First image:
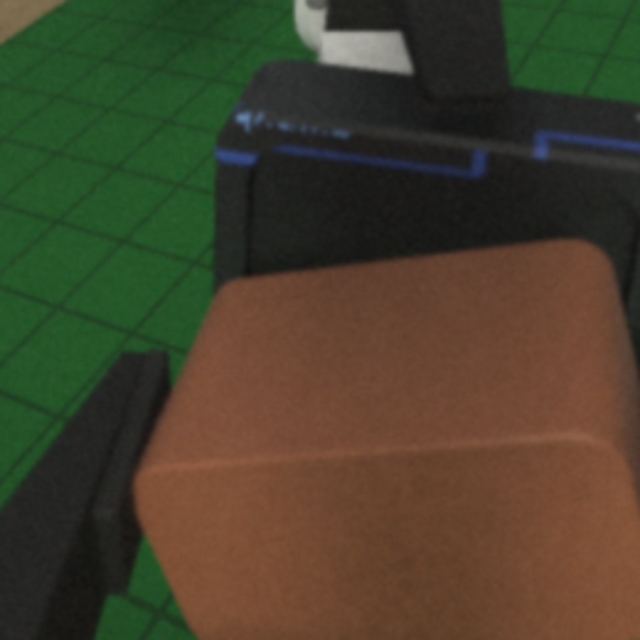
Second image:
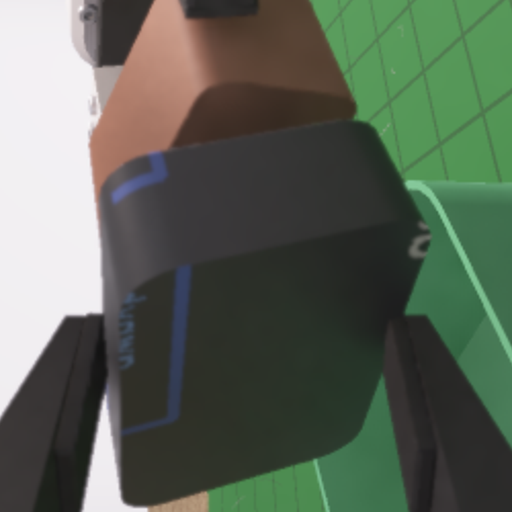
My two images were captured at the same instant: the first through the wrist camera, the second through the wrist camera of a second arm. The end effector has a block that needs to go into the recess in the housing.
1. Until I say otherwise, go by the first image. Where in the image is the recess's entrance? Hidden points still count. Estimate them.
[434, 262]
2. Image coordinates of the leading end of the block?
[423, 347]
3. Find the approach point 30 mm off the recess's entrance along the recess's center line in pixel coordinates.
[408, 449]
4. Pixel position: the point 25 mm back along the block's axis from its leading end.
[392, 543]
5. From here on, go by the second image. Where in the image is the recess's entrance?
[229, 270]
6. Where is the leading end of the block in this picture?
[225, 195]
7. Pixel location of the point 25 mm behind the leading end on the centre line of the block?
[195, 78]
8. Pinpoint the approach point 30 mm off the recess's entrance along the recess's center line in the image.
[183, 114]
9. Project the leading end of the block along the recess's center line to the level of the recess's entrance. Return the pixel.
[248, 266]
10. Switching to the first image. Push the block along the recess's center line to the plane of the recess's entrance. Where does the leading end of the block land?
[433, 279]
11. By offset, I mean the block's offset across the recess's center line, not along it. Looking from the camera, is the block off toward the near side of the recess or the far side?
Far side
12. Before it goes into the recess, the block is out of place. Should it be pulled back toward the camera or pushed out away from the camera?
Pulled back
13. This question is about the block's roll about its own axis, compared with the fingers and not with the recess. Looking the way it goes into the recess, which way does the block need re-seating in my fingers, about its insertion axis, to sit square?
Clockwise
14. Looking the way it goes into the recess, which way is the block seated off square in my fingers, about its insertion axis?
Counterclockwise
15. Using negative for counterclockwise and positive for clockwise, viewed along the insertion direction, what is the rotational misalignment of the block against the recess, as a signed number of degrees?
-19°
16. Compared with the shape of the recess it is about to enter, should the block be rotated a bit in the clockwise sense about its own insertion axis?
Yes
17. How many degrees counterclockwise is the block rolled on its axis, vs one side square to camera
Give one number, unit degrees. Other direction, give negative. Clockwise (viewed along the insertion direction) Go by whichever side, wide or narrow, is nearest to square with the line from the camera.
22
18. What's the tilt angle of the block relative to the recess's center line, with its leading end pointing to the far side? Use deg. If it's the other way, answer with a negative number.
-3
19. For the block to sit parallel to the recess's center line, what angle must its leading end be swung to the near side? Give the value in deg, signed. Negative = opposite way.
-3
